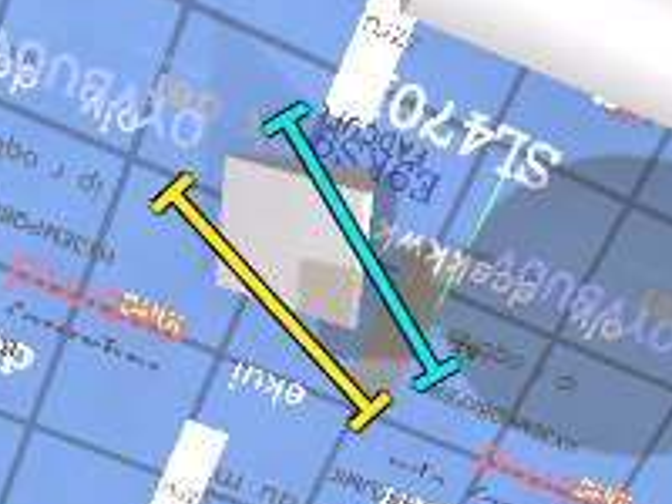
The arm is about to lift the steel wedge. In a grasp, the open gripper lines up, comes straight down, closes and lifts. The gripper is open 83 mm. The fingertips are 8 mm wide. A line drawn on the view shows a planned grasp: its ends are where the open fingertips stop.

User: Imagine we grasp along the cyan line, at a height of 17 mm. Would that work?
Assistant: No.
